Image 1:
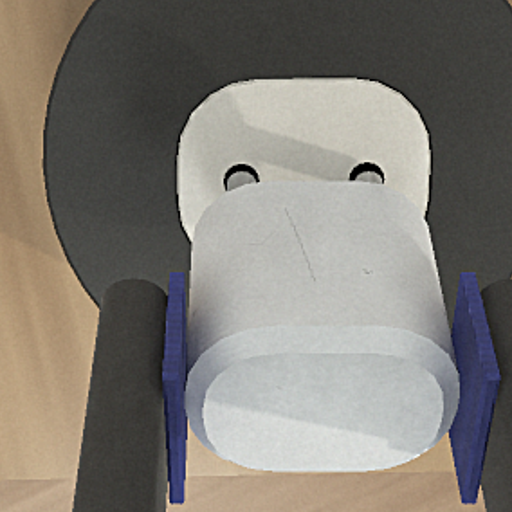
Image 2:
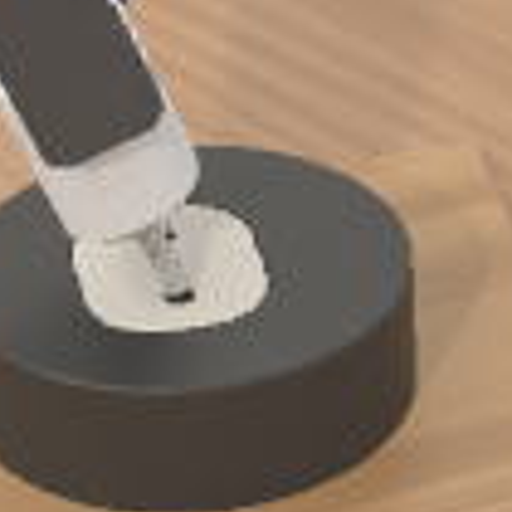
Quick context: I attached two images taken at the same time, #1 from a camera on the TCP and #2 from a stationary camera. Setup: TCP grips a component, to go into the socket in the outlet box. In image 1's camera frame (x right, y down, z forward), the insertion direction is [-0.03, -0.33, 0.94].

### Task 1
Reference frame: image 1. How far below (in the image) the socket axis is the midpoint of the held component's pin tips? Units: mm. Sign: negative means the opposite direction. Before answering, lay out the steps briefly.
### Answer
Tip at (304, 181), socket at (304, 180)
Gap along the axis ≈ 1.0 mm
Pushed straight in, it lands at (304, 180)
Its miss has a component of 0.2 px toward the top of the picture
Scale that way ≈ 6.44 px/mm
Offset = 0.2 / 6.44 = 0.0 mm
Final answer: 0.0
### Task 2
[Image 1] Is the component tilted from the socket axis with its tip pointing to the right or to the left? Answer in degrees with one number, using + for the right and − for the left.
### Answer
2
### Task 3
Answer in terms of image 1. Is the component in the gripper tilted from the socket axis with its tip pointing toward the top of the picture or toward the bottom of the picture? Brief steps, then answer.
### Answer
Tip at (304, 181)
30 mm back along its center line: (314, 310)
If it were straight, that would be at (324, 238)
The difference has a component of 75.8 px toward the bottom of the picture
At about 7.36 px/mm, that's 75.8 / 7.36 = 10.3 mm
Its back end leans asin(10.3 / 30) = 20° that way, so its tip points toward the top of the picture
Final answer: up
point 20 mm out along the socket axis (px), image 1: (316, 215)
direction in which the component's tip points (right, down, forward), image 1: [0.00, -0.63, 0.77]
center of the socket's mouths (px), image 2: (169, 265)
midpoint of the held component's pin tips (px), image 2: (169, 260)
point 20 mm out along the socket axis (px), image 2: (161, 162)
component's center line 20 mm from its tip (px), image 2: (119, 167)
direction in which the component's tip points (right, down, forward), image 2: [0.37, 0.72, 0.58]
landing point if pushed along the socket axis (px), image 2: (169, 265)
